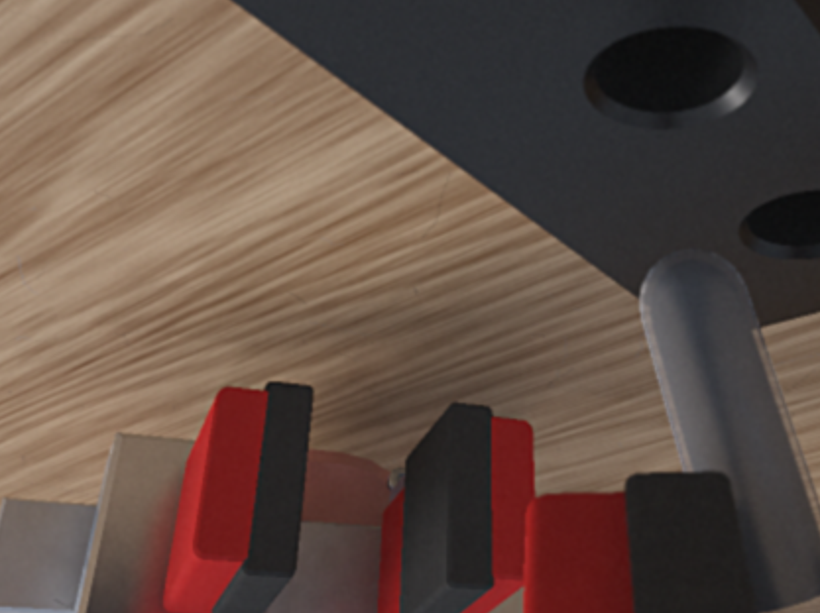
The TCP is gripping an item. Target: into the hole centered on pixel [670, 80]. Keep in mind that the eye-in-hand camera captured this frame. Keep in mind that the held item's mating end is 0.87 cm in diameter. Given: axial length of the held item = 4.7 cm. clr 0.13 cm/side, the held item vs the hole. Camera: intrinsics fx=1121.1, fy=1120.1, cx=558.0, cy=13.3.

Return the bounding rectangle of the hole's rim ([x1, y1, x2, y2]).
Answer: [595, 34, 745, 122]
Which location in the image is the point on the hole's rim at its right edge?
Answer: [745, 73]
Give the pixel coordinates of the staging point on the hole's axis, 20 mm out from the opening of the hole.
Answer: [695, 331]
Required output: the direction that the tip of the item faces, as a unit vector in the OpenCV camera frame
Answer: [-0.21, -0.77, 0.61]
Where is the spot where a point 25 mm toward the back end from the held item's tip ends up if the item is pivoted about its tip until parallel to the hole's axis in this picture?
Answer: [711, 591]
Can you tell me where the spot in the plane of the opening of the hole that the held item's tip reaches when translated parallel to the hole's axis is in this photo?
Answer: [672, 180]
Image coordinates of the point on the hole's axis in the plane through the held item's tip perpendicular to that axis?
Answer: [678, 162]
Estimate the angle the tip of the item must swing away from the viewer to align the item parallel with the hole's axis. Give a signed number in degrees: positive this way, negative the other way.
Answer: 2.3
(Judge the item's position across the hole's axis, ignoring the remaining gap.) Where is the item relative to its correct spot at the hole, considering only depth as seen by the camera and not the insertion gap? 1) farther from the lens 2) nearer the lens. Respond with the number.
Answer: 1
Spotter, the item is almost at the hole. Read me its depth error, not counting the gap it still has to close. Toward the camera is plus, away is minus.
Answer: -14.7 mm
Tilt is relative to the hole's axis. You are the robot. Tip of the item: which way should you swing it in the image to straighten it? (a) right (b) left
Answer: a
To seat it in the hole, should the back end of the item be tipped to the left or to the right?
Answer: left
